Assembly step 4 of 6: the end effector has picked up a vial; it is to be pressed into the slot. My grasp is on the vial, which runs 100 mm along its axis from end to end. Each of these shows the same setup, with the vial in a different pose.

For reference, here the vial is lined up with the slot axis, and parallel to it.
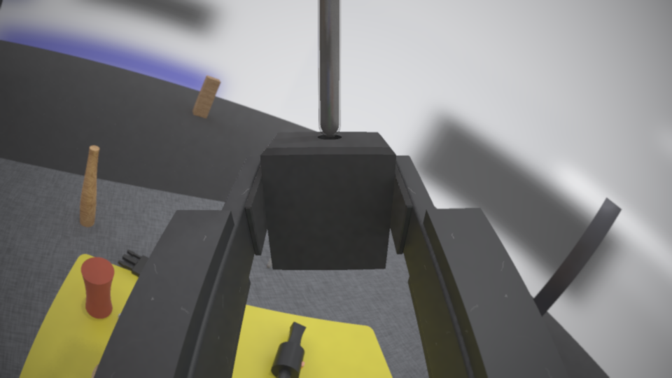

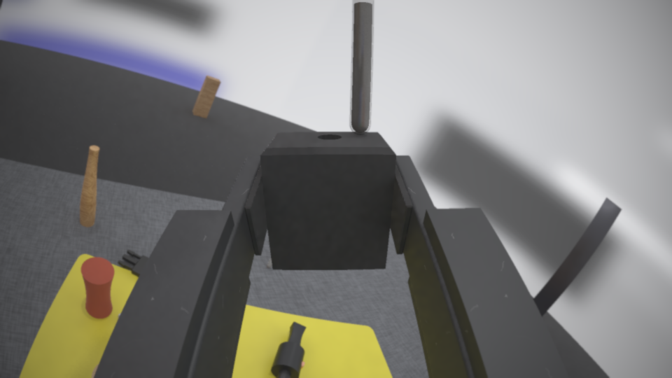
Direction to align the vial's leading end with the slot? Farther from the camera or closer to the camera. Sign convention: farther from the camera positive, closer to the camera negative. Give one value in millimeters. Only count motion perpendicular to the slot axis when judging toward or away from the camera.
-4
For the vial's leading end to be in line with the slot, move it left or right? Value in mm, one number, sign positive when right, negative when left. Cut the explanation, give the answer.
-12
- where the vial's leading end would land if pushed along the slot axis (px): [359, 135]

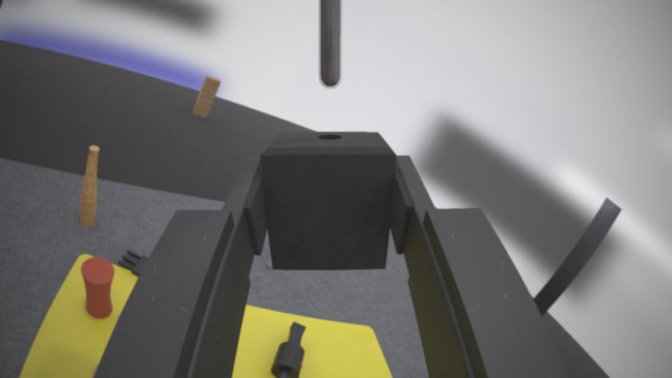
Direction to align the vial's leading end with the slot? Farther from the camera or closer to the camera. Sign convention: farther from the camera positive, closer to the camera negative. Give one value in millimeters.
0
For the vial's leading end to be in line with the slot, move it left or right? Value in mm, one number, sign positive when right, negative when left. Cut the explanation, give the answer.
0
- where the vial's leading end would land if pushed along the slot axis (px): [330, 137]

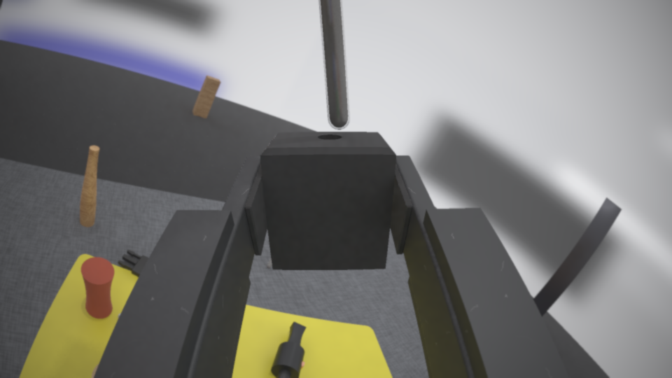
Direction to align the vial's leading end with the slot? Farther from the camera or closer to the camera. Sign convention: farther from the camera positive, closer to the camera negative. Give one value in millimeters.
-1
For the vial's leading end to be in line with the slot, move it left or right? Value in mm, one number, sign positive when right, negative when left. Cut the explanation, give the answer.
-4
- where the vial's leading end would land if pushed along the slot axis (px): [339, 136]

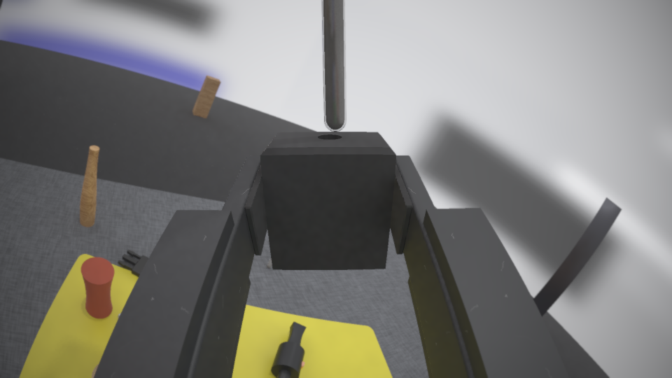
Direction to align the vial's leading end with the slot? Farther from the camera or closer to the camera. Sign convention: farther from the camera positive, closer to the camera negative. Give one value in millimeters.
0
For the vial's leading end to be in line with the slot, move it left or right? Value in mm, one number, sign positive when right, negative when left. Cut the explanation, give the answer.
-2
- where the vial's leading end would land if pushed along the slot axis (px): [335, 137]

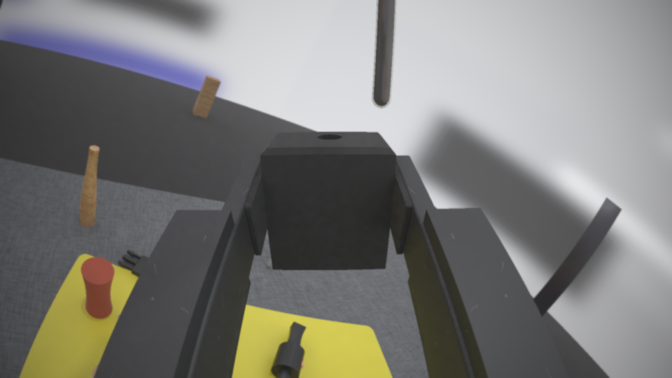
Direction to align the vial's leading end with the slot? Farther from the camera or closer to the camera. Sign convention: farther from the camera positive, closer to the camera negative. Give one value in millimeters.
-21
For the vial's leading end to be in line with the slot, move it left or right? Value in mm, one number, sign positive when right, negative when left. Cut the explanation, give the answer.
-22
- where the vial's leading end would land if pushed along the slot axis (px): [379, 128]

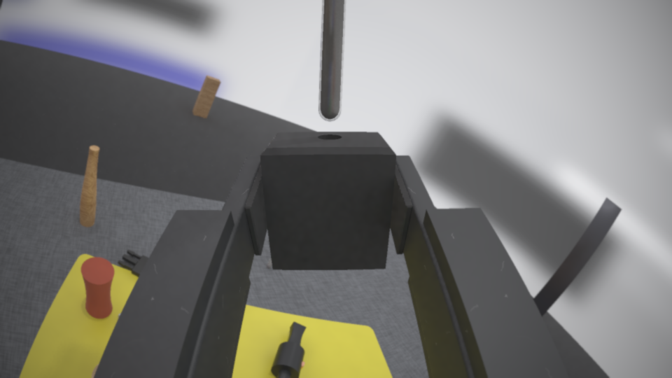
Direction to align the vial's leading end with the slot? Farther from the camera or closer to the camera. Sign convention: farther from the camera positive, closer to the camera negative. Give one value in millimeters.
2
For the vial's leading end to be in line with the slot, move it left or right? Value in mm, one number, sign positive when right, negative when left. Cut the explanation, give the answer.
0
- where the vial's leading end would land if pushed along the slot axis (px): [329, 138]
